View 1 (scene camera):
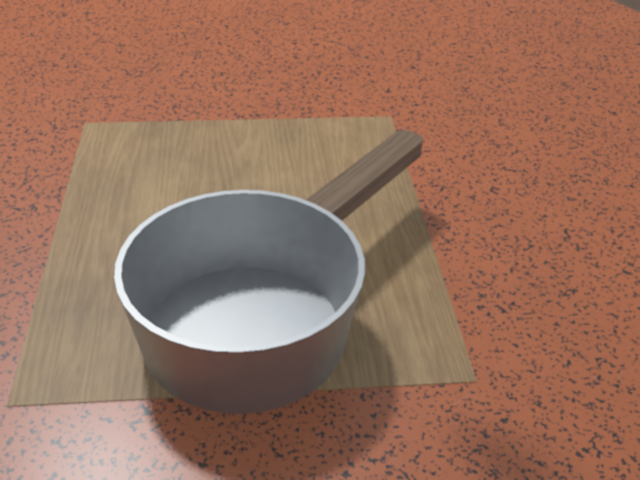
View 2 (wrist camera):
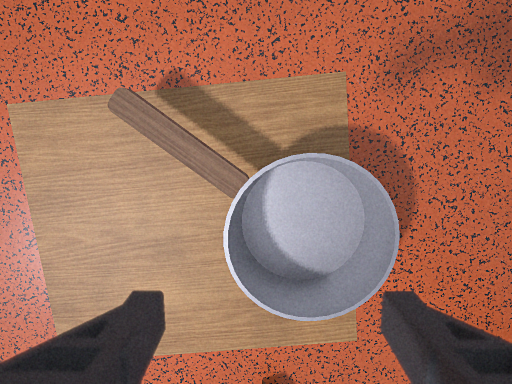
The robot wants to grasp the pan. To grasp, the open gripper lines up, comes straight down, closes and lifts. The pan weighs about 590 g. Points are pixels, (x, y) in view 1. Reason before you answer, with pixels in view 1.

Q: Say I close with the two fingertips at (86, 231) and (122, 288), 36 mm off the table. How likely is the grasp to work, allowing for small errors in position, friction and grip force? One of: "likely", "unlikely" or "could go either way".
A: Way in: a finger hits the pan at (118, 258).
Answer: unlikely
